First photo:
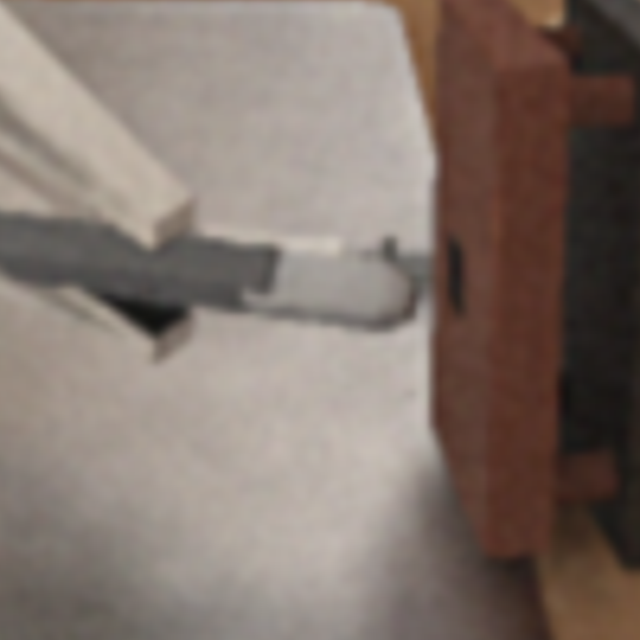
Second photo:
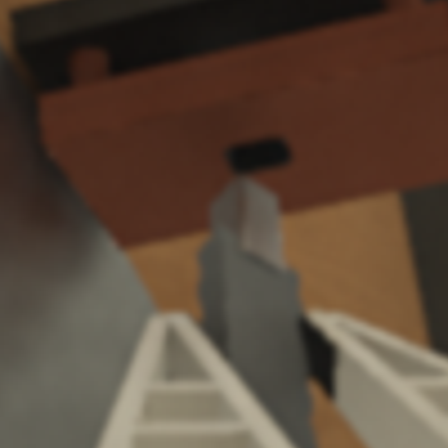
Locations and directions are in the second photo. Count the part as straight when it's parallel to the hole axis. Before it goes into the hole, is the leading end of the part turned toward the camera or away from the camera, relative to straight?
away

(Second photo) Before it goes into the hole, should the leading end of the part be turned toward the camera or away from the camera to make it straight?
toward

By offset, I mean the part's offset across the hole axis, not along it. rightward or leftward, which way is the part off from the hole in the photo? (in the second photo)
leftward

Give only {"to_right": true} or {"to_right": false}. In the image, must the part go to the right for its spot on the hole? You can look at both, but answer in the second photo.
{"to_right": true}

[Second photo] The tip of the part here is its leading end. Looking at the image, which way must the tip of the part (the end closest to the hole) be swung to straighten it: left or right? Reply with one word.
left

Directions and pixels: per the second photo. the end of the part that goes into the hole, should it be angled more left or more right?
left

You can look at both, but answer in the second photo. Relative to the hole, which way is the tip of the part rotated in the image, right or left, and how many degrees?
Right, 2 degrees

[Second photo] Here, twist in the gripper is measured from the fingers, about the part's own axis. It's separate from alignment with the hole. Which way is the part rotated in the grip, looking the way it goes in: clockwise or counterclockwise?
clockwise
